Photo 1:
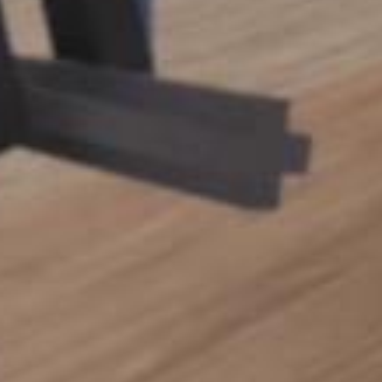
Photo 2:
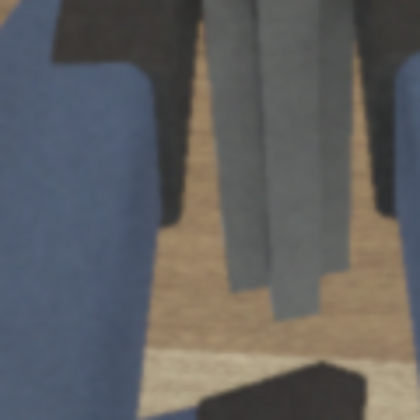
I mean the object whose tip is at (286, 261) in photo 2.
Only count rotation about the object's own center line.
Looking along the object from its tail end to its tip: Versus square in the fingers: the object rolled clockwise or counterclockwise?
counterclockwise
